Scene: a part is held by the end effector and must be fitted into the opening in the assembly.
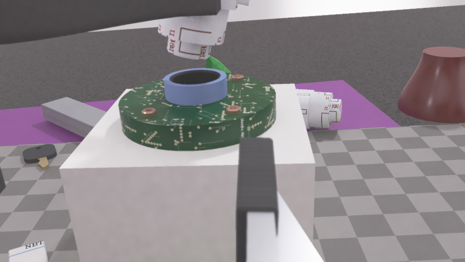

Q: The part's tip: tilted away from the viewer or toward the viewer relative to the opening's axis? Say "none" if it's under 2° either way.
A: none
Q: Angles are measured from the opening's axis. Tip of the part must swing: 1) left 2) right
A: 2
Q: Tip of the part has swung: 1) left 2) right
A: 1
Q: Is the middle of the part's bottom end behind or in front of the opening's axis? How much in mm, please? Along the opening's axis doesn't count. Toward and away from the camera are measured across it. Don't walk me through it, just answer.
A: 2.5 mm in front
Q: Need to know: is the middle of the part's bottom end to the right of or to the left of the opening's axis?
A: left
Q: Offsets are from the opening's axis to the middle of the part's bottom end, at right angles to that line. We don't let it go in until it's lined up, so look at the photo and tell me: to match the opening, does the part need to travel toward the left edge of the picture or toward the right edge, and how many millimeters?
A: Toward the right edge, 2.3 mm
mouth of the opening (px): (195, 76)
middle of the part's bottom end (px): (188, 53)
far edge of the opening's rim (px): (194, 70)
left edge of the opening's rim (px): (171, 78)
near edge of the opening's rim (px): (195, 83)
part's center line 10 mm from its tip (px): (191, 32)
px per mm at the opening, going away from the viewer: 0.6
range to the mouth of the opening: 22.2 cm
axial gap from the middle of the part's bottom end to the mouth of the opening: 12.2 mm
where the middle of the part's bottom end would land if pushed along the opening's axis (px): (190, 78)
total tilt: 14°
